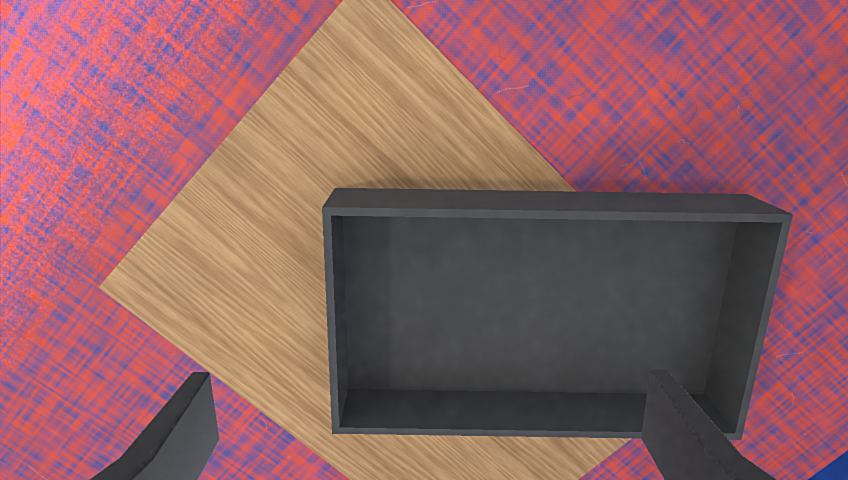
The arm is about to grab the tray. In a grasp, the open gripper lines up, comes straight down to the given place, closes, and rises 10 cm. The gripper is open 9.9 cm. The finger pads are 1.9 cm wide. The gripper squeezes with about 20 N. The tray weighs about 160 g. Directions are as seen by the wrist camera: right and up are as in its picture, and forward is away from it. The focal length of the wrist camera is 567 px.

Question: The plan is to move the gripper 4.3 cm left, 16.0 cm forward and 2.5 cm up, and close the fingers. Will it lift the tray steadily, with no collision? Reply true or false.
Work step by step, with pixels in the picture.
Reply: Open fingertips: (246, 265) and (439, 264)
Their height above the table: 2.1 cm
Way in: clear.
The fingers overlap it by 1.8 cm from their tips.
Width at the pads: 0.3 cm
Once gripped, the pads press on it head-on.
Weight: about 160 g
Center of mass: (536, 308), 11.0 cm horizontally from the middle of where it's gripped
The pads can hold that.
Answer: true

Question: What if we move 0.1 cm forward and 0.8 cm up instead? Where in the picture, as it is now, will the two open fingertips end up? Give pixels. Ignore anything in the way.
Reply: (216, 371) and (643, 369)

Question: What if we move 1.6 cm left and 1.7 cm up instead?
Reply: (146, 335) and (576, 333)

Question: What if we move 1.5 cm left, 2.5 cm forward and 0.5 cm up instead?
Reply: (193, 362) and (554, 361)

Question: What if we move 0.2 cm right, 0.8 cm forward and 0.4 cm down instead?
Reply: (234, 412) and (640, 411)
